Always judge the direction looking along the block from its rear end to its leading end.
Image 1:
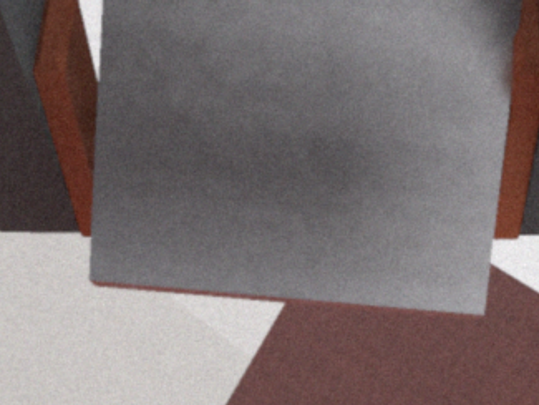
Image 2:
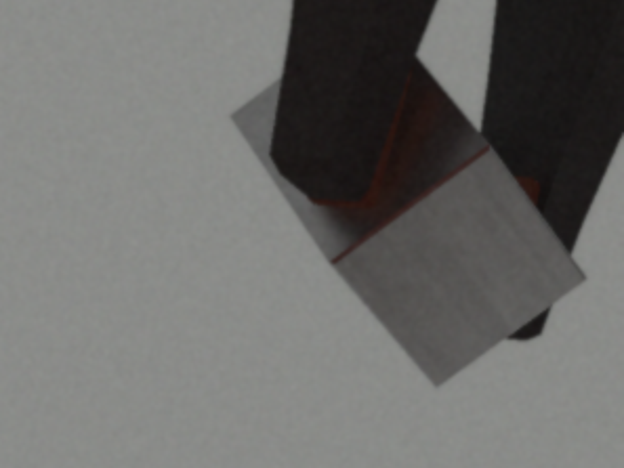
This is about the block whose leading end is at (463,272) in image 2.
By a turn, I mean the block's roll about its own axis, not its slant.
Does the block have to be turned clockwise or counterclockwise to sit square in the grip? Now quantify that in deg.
Clockwise, 7 deg
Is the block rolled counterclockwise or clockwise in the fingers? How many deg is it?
Counterclockwise, 7 deg
